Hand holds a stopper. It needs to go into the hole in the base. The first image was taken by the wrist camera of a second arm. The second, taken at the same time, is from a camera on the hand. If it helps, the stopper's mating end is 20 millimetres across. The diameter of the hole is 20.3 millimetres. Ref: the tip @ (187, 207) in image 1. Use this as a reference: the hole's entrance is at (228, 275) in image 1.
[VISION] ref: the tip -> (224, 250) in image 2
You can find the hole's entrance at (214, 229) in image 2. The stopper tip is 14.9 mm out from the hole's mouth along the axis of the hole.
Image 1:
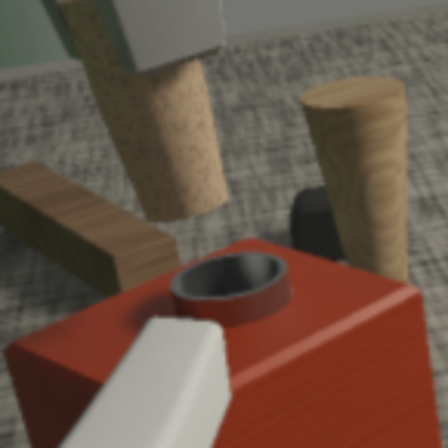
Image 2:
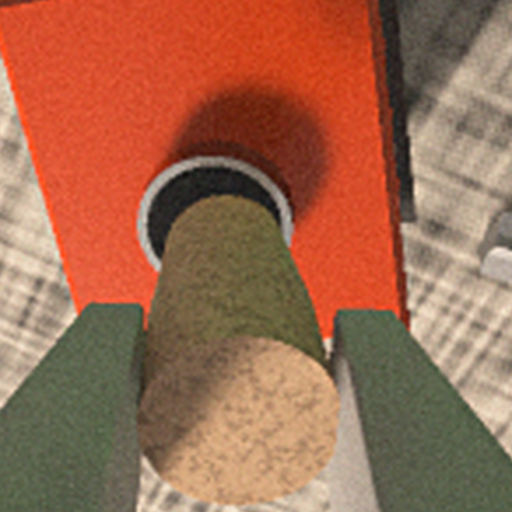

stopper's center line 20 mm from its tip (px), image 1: (155, 105)
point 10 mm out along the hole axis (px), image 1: (219, 228)
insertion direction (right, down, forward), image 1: [0.10, 0.88, 0.46]
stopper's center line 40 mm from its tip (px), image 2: (238, 414)
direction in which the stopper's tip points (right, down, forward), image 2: [0.01, -0.54, 0.84]
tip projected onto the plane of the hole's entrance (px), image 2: (233, 202)
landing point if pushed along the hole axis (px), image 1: (202, 278)

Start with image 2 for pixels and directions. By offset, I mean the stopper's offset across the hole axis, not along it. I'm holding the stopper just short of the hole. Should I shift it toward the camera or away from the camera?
I should shift it away from the camera.

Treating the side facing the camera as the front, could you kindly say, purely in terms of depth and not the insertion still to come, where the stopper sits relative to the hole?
In front of it

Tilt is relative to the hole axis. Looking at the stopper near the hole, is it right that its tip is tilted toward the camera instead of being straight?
No
